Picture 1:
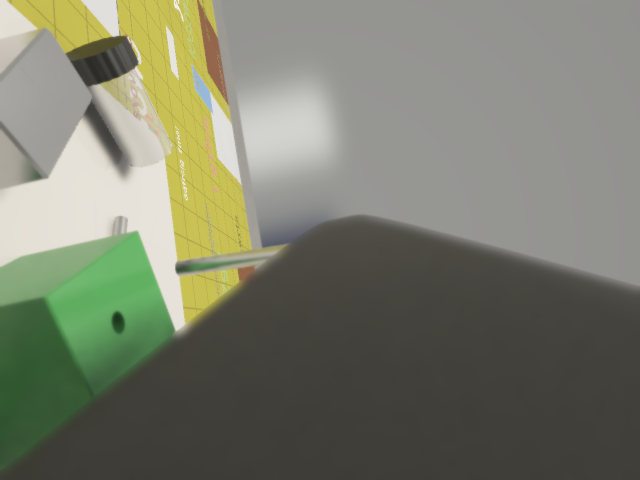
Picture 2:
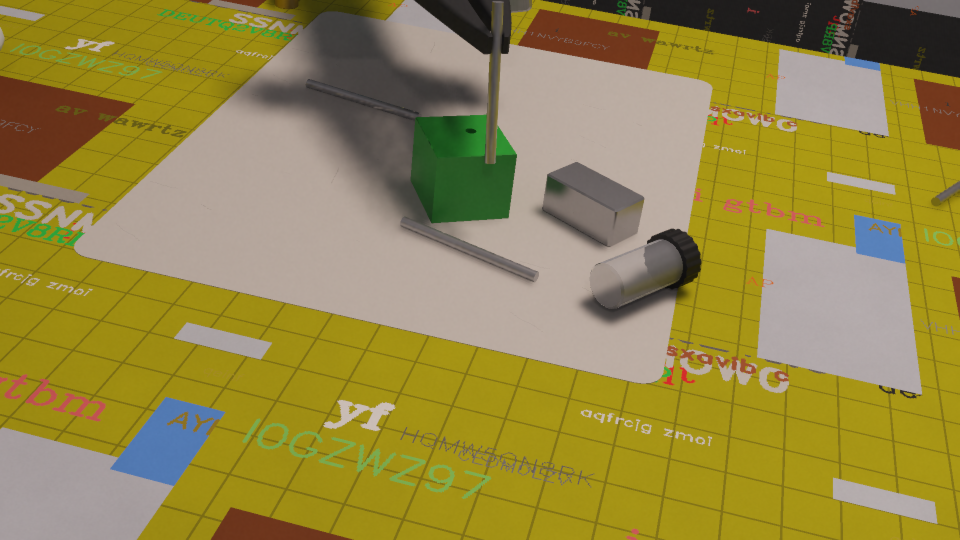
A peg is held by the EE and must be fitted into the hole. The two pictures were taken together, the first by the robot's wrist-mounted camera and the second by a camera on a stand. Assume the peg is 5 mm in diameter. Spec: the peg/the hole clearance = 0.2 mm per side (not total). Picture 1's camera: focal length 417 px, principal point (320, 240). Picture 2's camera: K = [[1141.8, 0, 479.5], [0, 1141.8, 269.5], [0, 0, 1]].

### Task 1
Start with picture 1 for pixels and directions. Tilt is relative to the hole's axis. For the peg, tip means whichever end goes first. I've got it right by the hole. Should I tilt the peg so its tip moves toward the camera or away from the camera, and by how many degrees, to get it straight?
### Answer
Tip toward the camera, 10°

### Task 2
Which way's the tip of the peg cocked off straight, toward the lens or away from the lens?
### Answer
Away

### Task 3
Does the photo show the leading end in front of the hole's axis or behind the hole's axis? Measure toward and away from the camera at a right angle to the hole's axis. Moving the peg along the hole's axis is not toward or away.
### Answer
behind

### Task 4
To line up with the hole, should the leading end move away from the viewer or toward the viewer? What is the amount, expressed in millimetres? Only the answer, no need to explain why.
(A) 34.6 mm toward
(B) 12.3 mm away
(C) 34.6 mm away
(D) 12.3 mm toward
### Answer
A
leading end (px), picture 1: (179, 268)
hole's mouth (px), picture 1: (118, 322)
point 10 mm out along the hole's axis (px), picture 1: (159, 314)
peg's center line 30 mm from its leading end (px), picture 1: (267, 255)
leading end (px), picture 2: (489, 162)
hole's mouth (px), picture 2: (470, 130)
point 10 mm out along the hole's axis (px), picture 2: (472, 111)
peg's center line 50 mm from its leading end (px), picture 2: (495, 52)
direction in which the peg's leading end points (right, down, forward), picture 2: [-0.05, 0.92, 0.39]
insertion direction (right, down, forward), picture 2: [-0.10, 0.83, 0.54]
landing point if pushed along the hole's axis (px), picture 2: (489, 167)
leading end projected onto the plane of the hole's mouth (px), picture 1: (172, 270)

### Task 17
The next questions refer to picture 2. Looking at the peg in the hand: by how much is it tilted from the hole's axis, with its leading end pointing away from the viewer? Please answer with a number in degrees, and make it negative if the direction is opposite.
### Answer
-10

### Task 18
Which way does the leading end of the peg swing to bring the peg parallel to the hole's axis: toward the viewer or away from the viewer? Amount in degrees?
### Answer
away, 10°

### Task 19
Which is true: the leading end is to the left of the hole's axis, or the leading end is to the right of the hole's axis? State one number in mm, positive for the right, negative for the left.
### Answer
10.5
